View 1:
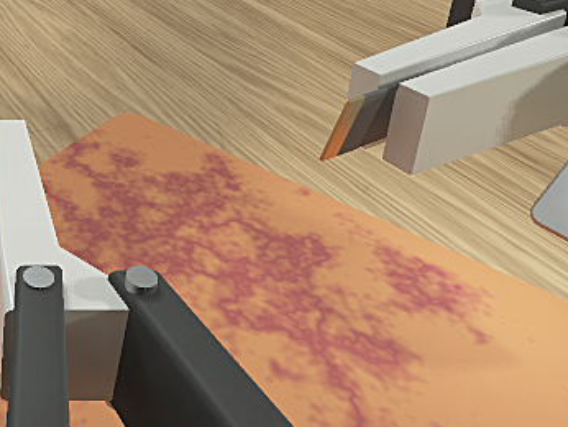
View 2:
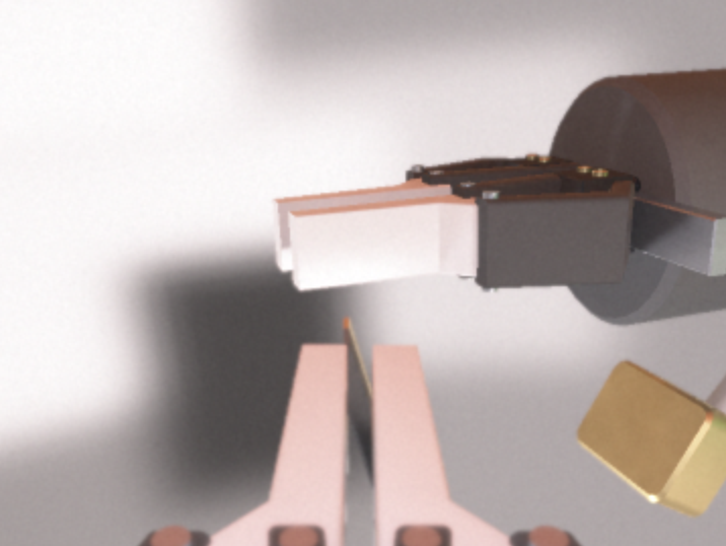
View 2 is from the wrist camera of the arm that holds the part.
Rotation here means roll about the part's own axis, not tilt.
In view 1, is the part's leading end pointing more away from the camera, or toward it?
Toward
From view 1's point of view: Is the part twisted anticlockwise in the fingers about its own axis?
No
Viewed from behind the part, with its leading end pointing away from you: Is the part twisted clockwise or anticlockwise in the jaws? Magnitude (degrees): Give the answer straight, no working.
Anticlockwise, 15°
